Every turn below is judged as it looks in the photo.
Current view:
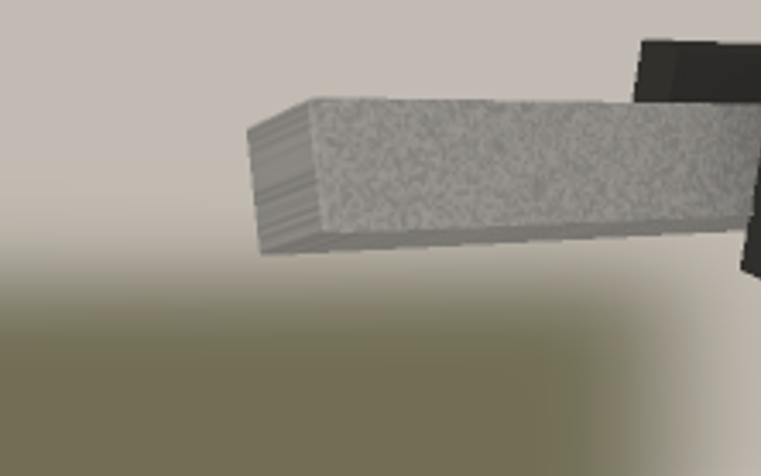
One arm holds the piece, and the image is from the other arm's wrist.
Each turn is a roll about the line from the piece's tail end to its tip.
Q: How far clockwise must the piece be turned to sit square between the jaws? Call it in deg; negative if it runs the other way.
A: 26
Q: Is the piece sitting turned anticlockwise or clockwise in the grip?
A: anticlockwise
